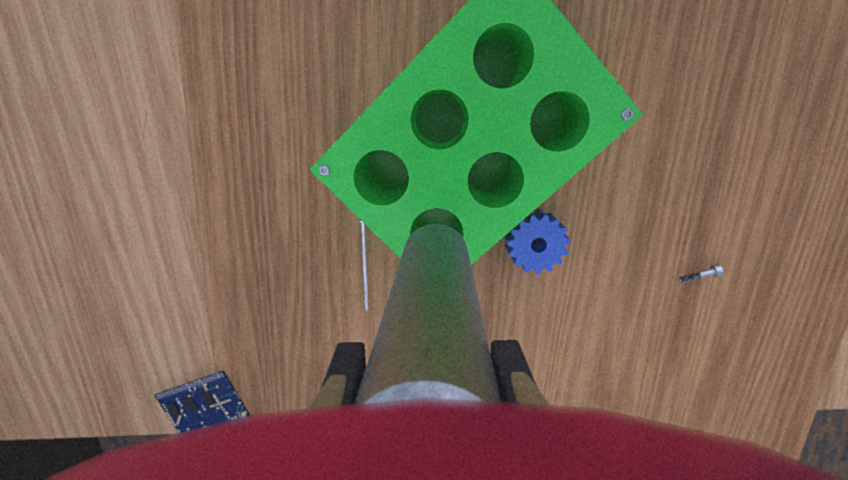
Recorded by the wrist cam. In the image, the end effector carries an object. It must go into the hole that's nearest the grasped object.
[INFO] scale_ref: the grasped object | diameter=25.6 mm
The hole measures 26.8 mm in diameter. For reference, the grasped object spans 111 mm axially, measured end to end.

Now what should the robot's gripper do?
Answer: Tilt the object's tail end 2° farther from the camera, pivoting on its tip. Move the object 4.0 mm farther from the camera. Then slide it straight in.
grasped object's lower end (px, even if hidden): (435, 254)
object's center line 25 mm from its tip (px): (434, 274)
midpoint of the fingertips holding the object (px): (428, 362)
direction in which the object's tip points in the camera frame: [0.04, -0.25, 0.97]
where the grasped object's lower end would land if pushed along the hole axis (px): (436, 226)
